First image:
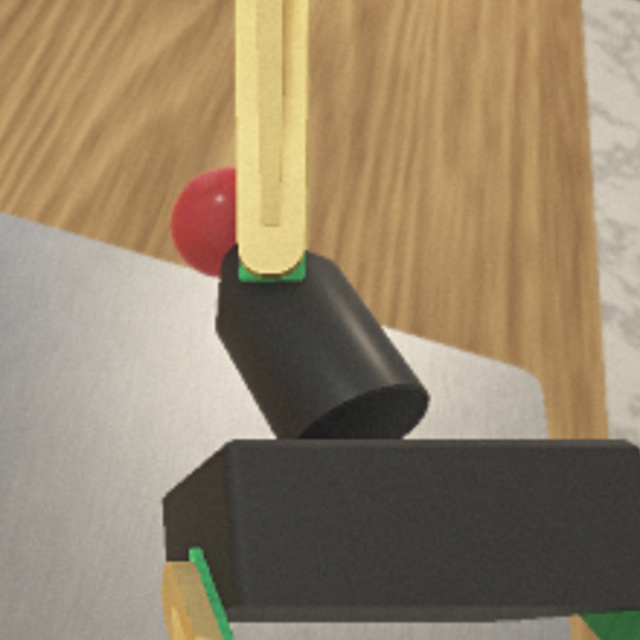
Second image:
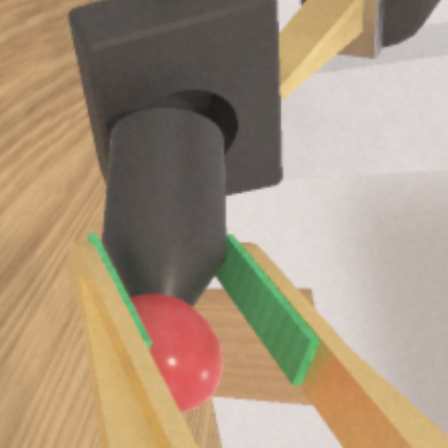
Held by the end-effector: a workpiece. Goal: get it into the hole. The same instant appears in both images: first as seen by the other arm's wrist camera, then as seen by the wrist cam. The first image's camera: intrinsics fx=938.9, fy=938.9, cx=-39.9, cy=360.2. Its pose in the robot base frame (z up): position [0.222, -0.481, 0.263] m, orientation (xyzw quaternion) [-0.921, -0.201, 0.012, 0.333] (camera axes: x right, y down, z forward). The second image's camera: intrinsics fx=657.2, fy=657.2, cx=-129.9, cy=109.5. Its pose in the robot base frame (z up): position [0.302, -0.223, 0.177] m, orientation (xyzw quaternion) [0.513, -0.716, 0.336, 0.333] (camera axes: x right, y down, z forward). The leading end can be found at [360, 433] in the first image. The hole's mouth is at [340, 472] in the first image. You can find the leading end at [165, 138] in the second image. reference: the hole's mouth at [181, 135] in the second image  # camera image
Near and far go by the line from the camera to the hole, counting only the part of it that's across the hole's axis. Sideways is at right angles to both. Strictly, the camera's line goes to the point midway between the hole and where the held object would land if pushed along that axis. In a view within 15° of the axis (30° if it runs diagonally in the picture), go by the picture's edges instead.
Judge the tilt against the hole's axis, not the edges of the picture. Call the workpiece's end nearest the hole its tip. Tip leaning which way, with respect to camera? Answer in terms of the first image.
Toward the camera.

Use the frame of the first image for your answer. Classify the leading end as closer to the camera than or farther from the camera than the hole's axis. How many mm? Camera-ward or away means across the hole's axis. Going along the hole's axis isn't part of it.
farther, 7 mm

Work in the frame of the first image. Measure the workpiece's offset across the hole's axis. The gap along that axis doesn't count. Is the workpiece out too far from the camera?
Yes

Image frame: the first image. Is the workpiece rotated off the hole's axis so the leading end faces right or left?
right

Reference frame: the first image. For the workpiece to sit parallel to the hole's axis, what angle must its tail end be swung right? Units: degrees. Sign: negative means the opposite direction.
22
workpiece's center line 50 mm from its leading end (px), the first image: [223, 218]
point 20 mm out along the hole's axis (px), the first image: [324, 344]
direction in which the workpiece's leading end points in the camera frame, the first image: [0.26, 0.76, -0.60]
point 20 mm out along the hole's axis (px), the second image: [214, 189]
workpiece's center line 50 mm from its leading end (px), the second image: [159, 359]
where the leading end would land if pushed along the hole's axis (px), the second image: [155, 120]
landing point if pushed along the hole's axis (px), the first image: [366, 479]

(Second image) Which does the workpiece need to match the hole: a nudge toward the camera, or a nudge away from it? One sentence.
It needs a nudge away from the camera.

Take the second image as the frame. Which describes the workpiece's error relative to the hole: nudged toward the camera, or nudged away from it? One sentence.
It's nudged toward the camera.

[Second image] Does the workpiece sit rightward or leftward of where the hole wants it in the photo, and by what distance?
Leftward, 3 mm

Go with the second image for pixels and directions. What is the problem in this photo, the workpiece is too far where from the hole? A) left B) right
A
